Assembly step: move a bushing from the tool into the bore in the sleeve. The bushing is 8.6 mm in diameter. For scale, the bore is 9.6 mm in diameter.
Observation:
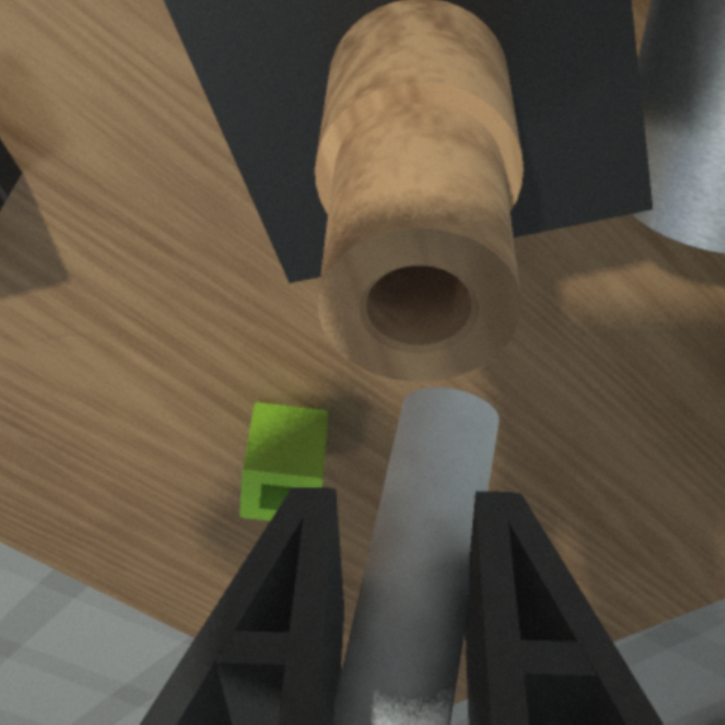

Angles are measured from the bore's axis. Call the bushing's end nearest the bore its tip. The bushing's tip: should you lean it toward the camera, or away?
away
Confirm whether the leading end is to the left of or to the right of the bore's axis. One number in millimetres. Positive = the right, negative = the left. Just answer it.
2.6
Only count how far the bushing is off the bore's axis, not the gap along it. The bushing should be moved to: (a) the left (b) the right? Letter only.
a
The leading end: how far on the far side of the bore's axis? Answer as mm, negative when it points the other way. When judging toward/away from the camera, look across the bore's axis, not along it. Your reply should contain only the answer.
5.6
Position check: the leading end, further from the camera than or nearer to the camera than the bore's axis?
further
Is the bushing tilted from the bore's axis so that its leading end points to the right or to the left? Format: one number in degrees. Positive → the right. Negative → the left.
11
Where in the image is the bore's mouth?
(418, 310)
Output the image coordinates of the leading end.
(450, 413)
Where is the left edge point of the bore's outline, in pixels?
(366, 312)
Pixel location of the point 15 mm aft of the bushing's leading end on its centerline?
(418, 576)
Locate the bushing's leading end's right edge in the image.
(498, 421)
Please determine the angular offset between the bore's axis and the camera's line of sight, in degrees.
41
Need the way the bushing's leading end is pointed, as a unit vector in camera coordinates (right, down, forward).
[0.23, -0.80, 0.55]
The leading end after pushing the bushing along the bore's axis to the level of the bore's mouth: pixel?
(448, 355)
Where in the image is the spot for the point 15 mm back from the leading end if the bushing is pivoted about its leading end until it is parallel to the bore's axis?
(456, 560)
